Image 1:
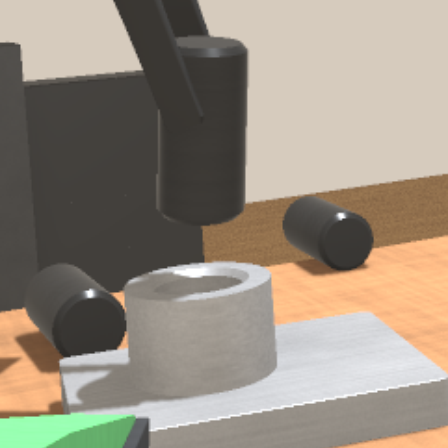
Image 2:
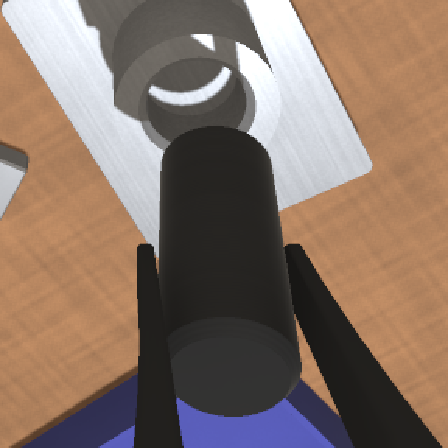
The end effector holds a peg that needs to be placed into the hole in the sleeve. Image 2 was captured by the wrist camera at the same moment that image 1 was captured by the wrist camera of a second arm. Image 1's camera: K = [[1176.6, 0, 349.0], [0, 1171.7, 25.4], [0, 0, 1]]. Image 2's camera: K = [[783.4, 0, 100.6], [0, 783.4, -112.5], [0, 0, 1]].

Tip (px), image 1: [201, 214]
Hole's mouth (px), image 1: [197, 280]
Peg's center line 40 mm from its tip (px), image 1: [203, 76]
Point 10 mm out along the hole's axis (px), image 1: [195, 245]
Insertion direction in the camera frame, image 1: [0.07, 1.00, 0.04]
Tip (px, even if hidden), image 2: [215, 162]
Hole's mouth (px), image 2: [197, 109]
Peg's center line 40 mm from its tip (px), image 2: [225, 325]
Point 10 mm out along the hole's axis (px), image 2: [202, 133]
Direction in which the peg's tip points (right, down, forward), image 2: [0.09, -0.41, 0.91]
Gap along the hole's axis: 19 mm
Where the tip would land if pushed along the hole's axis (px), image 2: [205, 115]
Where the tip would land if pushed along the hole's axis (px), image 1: [205, 278]

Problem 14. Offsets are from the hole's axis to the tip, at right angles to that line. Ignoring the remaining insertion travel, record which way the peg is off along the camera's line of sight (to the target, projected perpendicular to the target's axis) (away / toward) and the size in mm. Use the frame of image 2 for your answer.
Away, 2 mm

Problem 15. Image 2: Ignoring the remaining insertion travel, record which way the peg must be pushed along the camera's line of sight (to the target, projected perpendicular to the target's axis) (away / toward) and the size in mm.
Toward, 2 mm

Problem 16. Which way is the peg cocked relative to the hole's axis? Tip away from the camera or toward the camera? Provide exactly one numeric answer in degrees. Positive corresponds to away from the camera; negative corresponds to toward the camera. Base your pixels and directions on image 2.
-6

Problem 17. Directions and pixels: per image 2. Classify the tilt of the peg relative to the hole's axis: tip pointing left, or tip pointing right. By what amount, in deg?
Right, 6°

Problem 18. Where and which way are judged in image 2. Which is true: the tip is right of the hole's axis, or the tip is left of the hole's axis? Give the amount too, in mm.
Right, 2 mm

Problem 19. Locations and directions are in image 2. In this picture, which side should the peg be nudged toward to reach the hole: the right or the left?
It should be nudged toward the left.

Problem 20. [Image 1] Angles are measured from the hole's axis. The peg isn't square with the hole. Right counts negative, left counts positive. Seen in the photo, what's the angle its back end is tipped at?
-5°
